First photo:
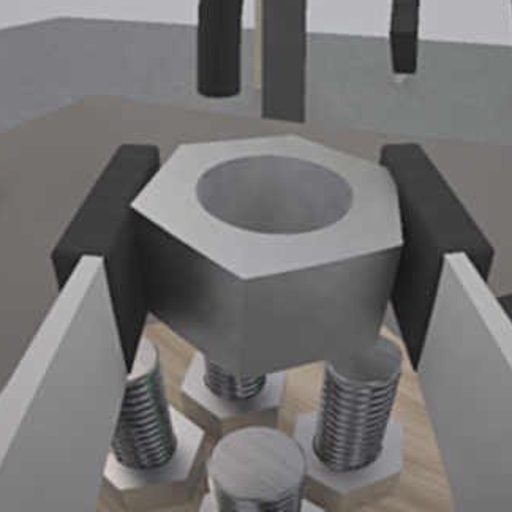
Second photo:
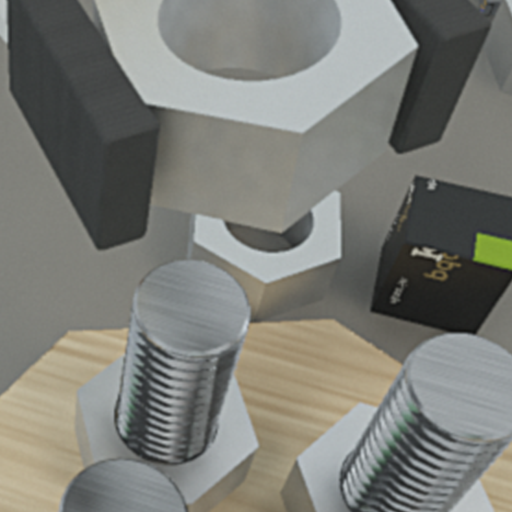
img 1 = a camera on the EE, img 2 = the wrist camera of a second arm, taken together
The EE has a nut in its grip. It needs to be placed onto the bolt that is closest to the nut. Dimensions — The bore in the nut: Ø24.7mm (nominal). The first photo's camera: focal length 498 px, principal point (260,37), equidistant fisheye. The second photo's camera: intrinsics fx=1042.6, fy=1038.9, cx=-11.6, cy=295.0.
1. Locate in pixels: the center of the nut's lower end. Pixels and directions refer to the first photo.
(267,287)
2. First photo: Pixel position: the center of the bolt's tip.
(257,461)
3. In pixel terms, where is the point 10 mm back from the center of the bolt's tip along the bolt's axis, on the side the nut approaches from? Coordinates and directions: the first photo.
(257,440)
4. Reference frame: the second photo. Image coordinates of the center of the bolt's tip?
(191,304)
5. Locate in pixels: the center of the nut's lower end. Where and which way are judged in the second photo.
(234,123)
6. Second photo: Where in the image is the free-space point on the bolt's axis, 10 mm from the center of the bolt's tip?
(198,275)
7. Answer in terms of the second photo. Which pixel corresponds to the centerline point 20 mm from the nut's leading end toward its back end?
(247,20)
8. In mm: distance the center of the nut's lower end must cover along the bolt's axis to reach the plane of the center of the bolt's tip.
55.5 mm
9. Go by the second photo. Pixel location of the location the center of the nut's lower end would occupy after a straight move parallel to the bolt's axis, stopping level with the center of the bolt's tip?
(189,318)
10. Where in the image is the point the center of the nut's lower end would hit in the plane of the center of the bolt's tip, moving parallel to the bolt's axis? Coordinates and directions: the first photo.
(265,452)
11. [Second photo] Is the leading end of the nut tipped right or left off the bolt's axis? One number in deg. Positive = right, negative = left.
3.7
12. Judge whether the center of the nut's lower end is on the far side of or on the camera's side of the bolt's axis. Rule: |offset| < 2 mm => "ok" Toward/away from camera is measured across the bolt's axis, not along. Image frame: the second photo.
camera's side
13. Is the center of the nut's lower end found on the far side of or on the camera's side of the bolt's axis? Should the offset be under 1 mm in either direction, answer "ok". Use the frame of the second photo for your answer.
camera's side
